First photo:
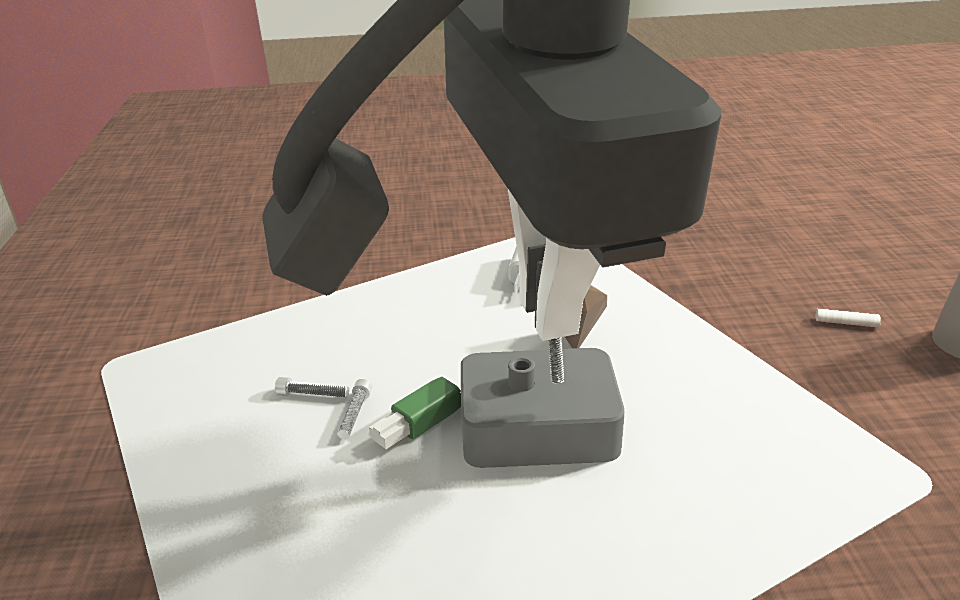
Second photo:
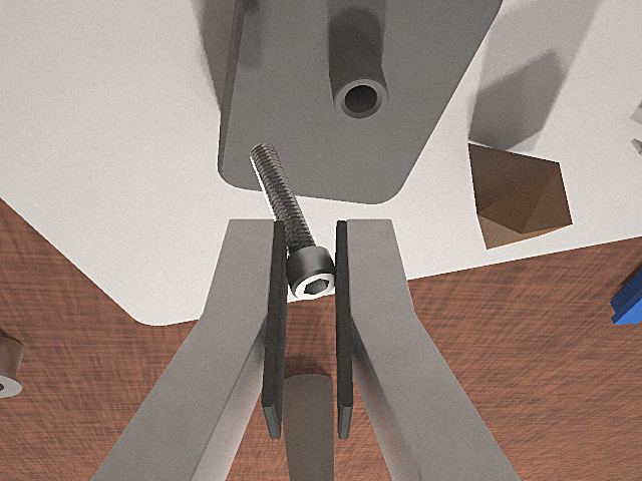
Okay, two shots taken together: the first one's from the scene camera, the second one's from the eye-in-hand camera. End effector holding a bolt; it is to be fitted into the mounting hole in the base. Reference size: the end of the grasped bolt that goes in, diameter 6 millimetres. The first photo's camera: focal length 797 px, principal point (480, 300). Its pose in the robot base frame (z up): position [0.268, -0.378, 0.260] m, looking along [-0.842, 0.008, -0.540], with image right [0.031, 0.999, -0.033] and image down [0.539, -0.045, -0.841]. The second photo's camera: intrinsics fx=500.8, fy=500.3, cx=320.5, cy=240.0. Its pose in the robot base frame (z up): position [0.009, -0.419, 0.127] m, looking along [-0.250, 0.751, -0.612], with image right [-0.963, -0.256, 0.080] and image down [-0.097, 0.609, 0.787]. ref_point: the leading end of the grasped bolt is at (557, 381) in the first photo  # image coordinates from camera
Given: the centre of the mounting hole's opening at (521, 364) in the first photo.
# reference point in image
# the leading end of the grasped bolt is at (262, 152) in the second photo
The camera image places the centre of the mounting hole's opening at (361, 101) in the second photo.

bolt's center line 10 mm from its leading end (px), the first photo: (556, 359)
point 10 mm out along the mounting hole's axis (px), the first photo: (521, 346)
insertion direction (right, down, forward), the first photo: [0.03, 0.84, 0.54]
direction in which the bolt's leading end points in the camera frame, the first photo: [0.09, 0.95, 0.31]
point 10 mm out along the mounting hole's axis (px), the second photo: (367, 131)
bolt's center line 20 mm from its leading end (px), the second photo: (288, 217)
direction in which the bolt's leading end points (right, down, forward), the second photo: [-0.33, -0.76, 0.57]
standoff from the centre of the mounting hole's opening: 0.0048 m
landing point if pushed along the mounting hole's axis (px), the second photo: (262, 138)
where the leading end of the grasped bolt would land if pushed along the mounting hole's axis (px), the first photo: (557, 389)
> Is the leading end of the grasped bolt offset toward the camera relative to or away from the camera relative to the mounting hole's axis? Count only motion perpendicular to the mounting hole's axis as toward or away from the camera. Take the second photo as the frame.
away
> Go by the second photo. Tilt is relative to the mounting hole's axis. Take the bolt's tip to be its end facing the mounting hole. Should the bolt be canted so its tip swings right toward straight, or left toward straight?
Right
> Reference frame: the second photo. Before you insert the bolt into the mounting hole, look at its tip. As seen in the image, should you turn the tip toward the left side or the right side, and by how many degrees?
The right side, 15 degrees
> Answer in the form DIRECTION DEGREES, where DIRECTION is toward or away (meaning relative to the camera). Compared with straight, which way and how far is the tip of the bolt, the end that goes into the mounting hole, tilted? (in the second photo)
toward 2
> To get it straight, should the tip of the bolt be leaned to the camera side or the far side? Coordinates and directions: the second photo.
Lean it 2° to the far side.
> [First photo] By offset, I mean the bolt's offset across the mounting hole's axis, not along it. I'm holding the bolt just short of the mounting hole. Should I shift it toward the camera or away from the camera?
I should shift it away from the camera.
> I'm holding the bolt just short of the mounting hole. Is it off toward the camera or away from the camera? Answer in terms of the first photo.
It's off toward the camera.
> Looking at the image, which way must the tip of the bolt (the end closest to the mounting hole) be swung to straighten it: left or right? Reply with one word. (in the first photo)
left
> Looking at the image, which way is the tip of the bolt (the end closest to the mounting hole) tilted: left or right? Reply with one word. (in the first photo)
right
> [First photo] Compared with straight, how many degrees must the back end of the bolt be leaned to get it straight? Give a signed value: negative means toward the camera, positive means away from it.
-14°
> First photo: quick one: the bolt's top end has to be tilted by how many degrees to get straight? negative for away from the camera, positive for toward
+14°
